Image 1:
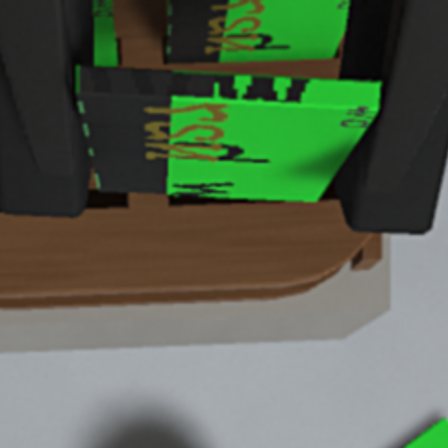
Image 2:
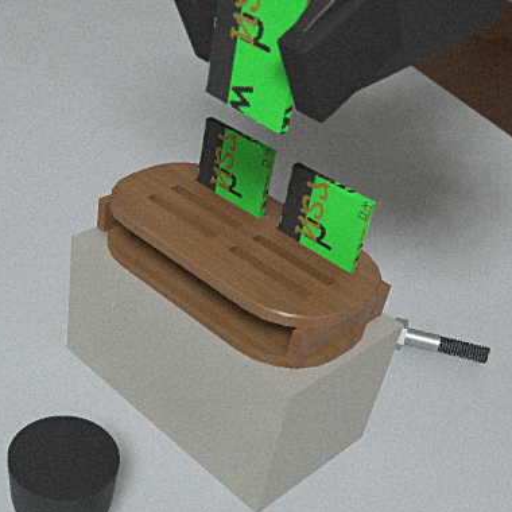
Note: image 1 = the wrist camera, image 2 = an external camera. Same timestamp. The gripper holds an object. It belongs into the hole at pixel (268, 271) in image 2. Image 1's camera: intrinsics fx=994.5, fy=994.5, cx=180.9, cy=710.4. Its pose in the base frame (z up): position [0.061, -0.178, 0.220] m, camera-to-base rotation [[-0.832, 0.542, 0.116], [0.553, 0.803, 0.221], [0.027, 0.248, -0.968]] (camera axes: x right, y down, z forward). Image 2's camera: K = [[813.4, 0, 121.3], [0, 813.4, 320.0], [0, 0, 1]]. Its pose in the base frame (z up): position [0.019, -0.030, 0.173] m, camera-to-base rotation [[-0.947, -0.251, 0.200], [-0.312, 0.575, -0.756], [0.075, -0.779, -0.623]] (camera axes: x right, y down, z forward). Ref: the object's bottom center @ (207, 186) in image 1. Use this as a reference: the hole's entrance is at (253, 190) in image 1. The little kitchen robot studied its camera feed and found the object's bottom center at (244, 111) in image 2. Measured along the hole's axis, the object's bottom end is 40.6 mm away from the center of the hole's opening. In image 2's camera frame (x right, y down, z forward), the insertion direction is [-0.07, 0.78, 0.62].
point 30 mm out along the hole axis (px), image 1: (278, 124)
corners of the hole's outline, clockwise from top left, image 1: (167, 180), (339, 173), (339, 200), (168, 206)
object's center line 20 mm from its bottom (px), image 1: (219, 132)
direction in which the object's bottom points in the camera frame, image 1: [-0.03, -0.26, 0.96]
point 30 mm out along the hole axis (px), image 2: (293, 162)
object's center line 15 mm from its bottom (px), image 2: (256, 43)
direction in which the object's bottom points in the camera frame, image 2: [-0.06, 0.77, 0.63]
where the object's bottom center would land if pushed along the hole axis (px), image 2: (217, 264)
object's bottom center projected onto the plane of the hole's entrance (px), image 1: (193, 257)

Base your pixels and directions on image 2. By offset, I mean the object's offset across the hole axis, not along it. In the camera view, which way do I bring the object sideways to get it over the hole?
To the right

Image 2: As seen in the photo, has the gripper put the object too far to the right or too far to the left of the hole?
It has put it too far to the left.

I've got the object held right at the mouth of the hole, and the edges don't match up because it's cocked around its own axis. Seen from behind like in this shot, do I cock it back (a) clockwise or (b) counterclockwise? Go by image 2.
b

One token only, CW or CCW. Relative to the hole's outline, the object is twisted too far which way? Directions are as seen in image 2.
CW

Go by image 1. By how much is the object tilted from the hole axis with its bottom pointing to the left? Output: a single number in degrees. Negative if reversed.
0

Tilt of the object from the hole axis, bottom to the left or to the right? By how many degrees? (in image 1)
0 degrees

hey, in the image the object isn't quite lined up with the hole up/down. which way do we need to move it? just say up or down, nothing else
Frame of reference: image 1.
up
